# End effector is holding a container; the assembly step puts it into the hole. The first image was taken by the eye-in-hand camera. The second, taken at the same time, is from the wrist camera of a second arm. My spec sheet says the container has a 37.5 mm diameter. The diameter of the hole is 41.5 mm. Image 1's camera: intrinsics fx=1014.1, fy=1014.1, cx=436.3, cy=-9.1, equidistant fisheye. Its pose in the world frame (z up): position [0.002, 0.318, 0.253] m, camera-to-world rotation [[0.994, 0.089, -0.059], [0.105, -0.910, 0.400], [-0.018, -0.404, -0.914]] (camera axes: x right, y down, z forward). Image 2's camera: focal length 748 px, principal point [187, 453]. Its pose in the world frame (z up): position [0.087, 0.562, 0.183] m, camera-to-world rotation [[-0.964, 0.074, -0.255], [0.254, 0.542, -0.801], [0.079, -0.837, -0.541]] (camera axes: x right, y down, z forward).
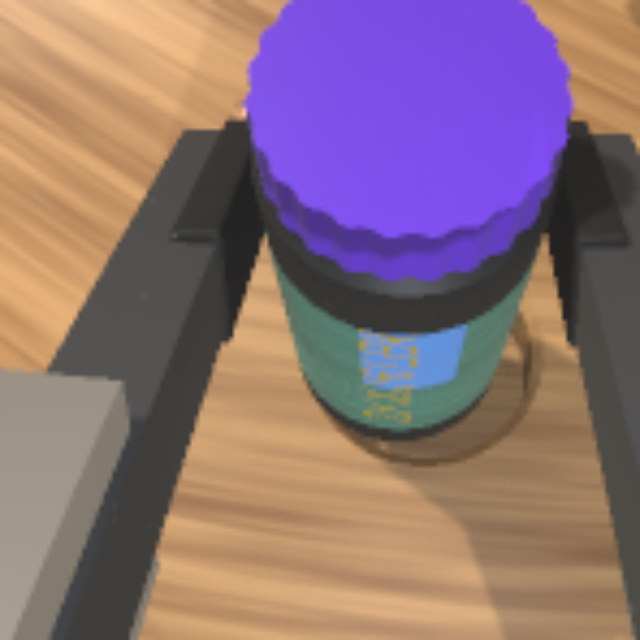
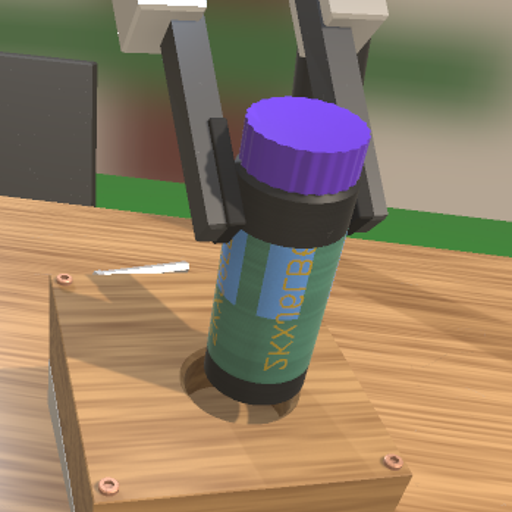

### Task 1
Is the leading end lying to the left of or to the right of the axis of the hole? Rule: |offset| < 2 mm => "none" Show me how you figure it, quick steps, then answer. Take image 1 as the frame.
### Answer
Leading end at [398, 348], hole at [424, 351]
Gap along the axis ≈ 2.9 mm
Pushed straight in, it lands at [398, 352]
Its miss has a component of 26.1 px left
Scale that way ≈ 5.24 px/mm
Offset = 26.1 / 5.24 = 5.0 mm
So: Left

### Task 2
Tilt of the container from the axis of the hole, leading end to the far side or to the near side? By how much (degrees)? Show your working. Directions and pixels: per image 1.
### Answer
If it were straight, the container would be seen about 17° from end-on
It's seen about 17° from end-on
Its tail end leans 17 - 17 = 0°
So: 0 degrees

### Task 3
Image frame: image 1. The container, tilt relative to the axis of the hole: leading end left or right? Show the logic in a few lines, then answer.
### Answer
Leading end at [398, 348]
50 mm back along its center line: [402, 245]
If it were straight, that would be at [388, 249]
The difference has a component of 14.1 px right
At about 6.93 px/mm, that's 14.1 / 6.93 = 2.0 mm
Its tail end leans asin(2.0 / 50) = 2° that way, so its leading end points left
So: Left
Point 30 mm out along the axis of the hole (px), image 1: [423, 300]
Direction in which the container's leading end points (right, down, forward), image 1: [-0.05, 0.61, 0.79]
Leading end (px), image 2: [253, 374]
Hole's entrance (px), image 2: [240, 382]
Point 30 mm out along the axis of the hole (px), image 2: [256, 315]
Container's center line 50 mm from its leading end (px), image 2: [279, 257]
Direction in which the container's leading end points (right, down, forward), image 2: [-0.10, 0.68, 0.73]
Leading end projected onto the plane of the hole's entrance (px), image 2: [251, 380]

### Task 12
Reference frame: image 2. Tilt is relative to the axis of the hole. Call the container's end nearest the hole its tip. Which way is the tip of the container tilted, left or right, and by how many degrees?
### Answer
Right, 2 degrees

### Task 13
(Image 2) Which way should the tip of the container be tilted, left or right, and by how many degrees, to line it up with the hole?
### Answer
Left, 2 degrees
